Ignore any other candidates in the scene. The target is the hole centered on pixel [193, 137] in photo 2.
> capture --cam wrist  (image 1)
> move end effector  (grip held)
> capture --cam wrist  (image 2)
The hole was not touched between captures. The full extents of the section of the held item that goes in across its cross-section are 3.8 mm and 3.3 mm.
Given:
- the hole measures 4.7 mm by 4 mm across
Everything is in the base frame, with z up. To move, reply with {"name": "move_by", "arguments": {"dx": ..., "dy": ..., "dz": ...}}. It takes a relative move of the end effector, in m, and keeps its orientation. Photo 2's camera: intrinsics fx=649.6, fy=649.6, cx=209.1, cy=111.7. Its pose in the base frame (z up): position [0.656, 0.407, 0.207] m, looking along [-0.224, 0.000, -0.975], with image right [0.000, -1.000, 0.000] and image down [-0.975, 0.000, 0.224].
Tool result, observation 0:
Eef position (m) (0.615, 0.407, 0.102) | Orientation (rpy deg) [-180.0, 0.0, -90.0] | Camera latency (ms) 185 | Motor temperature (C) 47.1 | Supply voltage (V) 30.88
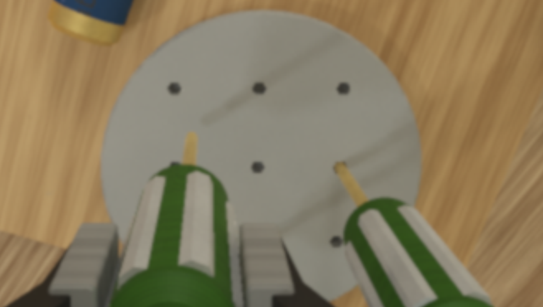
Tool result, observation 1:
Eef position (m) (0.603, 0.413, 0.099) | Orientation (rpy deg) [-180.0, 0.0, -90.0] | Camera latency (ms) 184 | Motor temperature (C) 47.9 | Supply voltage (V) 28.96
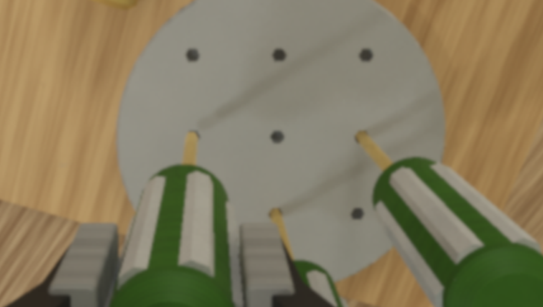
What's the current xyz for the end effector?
(0.603, 0.413, 0.099)

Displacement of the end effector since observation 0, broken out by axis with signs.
(-0.012, 0.006, -0.003)

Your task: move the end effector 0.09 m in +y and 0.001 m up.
{"name": "move_by", "arguments": {"dx": 0.000, "dy": 0.090, "dz": 0.001}}

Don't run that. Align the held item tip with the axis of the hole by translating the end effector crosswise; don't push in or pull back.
{"name": "move_by", "arguments": {"dx": -0.002, "dy": 0.000, "dz": 0.000}}
